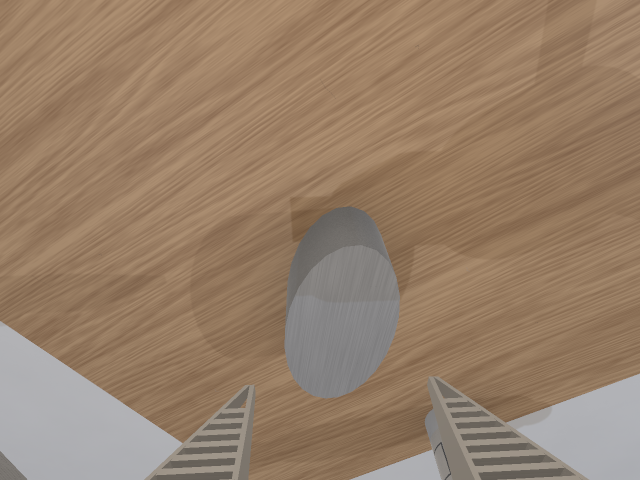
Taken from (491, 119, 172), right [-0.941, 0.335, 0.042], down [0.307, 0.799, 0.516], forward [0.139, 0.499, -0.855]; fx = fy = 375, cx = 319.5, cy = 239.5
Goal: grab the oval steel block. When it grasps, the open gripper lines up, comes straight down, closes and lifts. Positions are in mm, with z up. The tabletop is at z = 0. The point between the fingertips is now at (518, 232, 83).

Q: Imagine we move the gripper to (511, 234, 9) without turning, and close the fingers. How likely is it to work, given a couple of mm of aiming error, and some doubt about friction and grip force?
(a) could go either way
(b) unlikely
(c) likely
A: a
